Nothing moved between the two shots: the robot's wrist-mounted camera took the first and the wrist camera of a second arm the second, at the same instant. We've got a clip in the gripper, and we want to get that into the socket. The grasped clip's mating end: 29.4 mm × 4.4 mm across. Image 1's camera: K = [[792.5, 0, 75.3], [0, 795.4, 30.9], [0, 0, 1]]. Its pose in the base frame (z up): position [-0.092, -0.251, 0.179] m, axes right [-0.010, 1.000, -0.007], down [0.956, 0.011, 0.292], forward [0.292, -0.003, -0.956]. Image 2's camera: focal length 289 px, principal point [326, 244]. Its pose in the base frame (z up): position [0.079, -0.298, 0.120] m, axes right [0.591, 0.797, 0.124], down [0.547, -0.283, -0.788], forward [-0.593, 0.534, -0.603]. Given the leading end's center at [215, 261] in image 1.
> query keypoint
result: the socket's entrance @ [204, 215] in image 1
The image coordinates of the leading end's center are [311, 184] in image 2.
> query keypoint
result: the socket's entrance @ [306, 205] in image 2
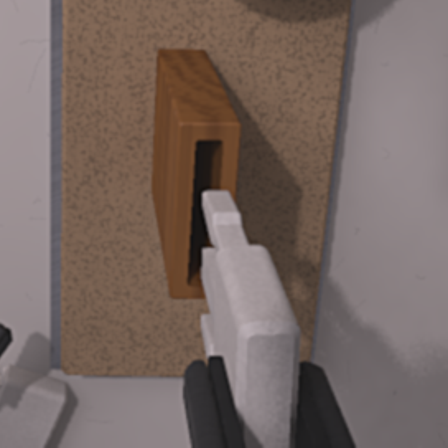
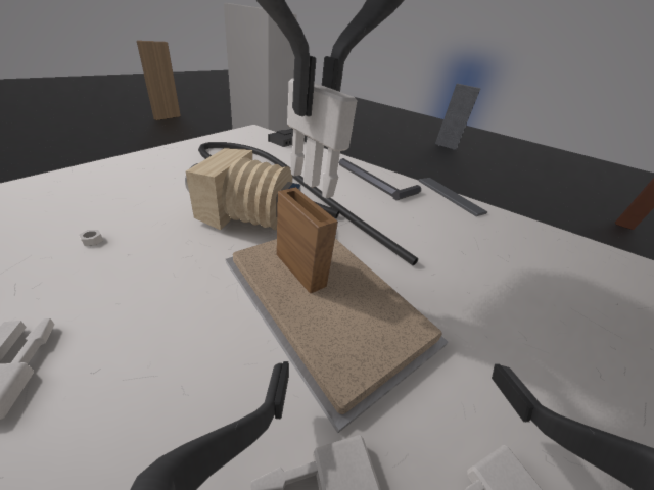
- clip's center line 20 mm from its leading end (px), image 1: [237, 341]
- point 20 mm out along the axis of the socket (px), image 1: [223, 280]
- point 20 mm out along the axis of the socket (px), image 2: [310, 164]
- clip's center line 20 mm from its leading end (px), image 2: [315, 139]
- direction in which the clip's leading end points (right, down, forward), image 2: [-0.12, 0.79, 0.60]
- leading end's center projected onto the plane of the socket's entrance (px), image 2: [308, 207]
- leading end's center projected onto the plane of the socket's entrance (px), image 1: [204, 225]
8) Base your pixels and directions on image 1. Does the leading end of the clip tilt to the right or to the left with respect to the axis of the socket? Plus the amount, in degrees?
0°
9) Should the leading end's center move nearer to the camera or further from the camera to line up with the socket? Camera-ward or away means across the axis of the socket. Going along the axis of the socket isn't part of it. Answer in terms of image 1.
nearer
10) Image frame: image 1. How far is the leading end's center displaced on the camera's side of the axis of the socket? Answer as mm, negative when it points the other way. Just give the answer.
-2
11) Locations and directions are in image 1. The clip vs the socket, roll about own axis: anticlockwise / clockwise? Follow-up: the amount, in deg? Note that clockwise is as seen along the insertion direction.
anticlockwise, 3°
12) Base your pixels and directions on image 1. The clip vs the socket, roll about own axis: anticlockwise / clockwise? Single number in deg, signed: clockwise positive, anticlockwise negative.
-3
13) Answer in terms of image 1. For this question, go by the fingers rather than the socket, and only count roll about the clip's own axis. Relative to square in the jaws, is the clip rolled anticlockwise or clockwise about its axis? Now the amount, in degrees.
anticlockwise, 3°
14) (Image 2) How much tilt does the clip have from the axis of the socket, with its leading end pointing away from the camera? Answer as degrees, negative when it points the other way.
0
